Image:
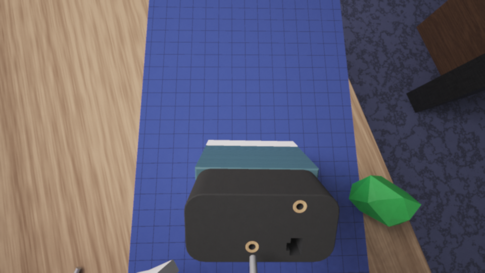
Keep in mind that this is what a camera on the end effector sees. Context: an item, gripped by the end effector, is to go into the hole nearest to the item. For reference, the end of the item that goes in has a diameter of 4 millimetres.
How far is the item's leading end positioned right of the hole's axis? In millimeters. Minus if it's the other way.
0.0
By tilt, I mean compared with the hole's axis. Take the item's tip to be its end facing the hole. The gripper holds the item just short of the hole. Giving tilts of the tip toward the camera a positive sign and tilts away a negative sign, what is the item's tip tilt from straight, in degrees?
+14°
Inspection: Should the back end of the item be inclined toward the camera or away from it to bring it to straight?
The back end should be inclined 14° toward the camera.
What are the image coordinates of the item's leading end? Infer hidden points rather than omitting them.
[253, 256]
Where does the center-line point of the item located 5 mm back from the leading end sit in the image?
[253, 265]
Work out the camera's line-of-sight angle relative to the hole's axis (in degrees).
40 deg
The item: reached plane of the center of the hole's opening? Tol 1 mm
no
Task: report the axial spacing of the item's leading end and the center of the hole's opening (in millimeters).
7.3 mm
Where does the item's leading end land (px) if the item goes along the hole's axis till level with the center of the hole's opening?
[252, 246]
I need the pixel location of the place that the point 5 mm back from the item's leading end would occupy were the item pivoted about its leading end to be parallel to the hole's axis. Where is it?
[253, 263]
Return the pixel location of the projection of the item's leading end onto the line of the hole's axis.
[252, 256]
